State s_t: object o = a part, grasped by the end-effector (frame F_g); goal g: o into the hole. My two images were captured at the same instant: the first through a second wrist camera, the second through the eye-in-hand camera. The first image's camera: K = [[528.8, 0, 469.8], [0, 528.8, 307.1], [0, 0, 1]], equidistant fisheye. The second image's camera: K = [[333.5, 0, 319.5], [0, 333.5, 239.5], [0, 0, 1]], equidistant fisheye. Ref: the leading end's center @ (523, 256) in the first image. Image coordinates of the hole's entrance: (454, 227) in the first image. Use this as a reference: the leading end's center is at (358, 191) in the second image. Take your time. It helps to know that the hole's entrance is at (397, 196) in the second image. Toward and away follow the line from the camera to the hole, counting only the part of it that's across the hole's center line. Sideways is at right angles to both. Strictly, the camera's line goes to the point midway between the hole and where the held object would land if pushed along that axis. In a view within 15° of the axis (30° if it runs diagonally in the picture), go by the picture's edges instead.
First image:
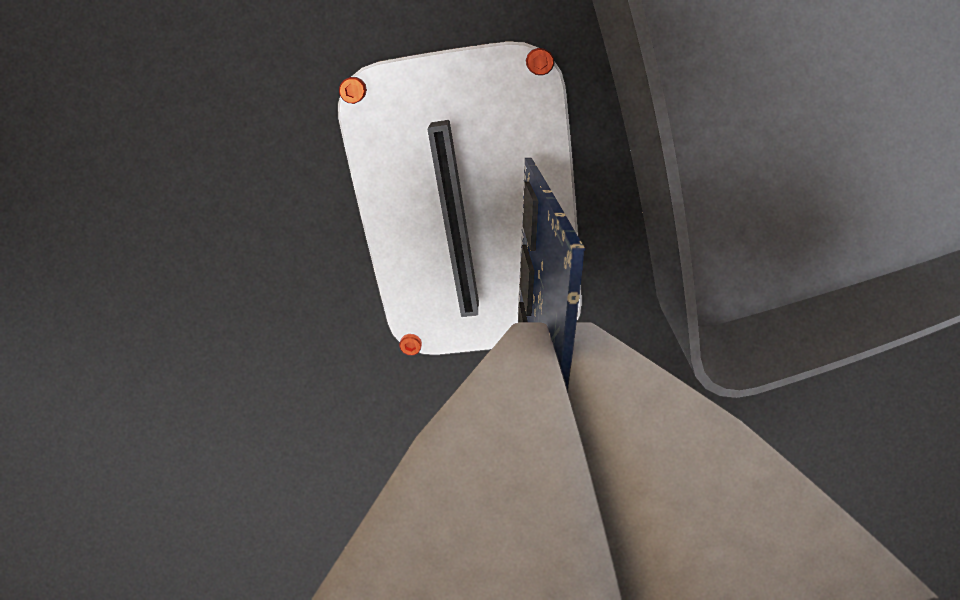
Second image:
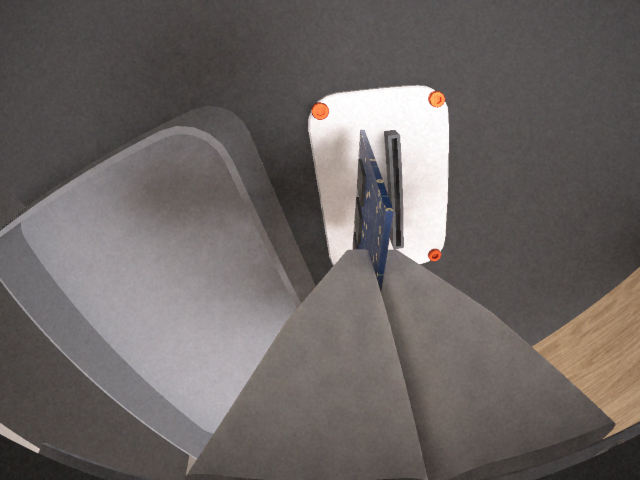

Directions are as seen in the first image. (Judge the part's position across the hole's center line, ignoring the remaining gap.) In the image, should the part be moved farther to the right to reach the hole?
No
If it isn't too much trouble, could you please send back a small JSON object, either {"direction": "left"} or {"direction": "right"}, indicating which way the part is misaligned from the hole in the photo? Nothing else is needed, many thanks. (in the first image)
{"direction": "right"}
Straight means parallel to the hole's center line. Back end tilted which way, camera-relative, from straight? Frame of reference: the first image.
Toward the camera.
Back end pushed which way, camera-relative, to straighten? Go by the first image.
Away from the camera.
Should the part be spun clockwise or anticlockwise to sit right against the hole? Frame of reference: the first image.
anticlockwise
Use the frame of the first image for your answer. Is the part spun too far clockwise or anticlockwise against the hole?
clockwise
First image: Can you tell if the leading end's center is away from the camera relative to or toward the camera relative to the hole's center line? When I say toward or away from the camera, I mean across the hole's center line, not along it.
away
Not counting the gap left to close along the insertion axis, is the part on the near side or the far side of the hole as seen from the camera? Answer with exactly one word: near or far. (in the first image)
far
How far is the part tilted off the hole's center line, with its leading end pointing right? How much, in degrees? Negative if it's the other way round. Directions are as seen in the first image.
-3
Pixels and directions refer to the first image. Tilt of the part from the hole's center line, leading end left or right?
left
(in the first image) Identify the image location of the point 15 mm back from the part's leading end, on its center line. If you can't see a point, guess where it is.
(531, 283)
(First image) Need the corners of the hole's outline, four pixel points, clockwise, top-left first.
(433, 132), (442, 131), (473, 311), (465, 312)
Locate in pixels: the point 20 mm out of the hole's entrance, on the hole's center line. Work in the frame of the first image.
(448, 263)
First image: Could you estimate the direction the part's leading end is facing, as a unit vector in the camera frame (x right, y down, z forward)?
[-0.01, -0.47, 0.88]
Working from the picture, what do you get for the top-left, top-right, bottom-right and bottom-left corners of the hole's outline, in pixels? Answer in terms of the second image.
(391, 138), (397, 138), (400, 246), (396, 246)
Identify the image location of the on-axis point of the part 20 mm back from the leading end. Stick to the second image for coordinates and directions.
(363, 220)
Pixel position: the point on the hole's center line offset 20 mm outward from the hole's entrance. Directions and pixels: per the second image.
(410, 221)
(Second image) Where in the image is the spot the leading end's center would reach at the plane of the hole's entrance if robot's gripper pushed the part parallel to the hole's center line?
(356, 185)
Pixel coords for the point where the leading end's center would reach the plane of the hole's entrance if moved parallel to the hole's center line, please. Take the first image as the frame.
(522, 246)
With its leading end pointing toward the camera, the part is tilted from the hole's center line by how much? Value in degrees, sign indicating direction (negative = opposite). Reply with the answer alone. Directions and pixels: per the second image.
1
